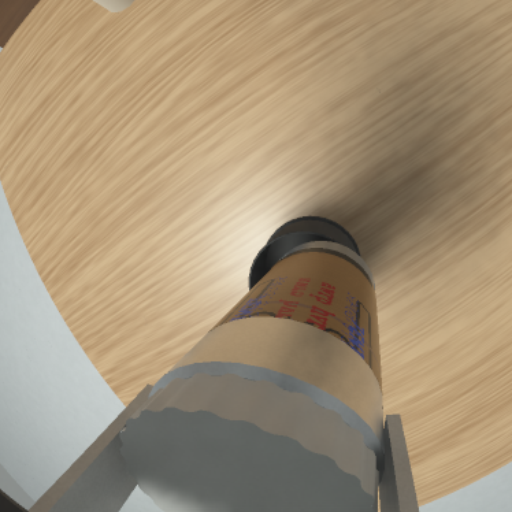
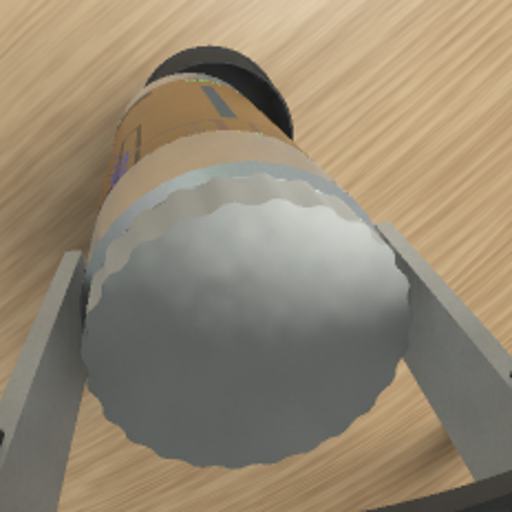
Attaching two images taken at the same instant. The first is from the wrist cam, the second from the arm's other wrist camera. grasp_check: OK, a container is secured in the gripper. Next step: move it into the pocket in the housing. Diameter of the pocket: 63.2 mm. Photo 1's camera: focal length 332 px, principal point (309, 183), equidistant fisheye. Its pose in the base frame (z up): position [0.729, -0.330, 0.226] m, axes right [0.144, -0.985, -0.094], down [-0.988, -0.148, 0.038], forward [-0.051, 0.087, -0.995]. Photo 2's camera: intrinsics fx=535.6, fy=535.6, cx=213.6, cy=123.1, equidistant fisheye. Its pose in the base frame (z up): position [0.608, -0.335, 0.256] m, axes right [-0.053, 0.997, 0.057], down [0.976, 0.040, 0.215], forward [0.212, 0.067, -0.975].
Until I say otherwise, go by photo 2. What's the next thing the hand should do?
Swing the container's tail end 4° left, pivoting on its leading end. Shift the container 10.5 mm right. Then guide it straight in.
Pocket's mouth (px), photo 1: (304, 287)
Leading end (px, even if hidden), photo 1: (322, 290)
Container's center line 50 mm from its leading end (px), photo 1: (307, 331)
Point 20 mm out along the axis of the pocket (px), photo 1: (300, 300)
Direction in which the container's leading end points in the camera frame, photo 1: [0.16, -0.03, 0.99]
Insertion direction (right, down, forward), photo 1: [0.09, -0.04, 0.99]
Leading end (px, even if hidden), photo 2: (188, 145)
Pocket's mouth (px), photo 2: (214, 140)
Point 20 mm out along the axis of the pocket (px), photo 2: (217, 154)
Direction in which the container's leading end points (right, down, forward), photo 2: [-0.12, -0.21, 0.97]
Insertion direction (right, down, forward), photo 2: [-0.06, -0.22, 0.97]
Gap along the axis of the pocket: 3.9 mm
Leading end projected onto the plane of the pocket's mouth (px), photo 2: (188, 142)
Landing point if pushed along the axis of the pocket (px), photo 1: (322, 288)
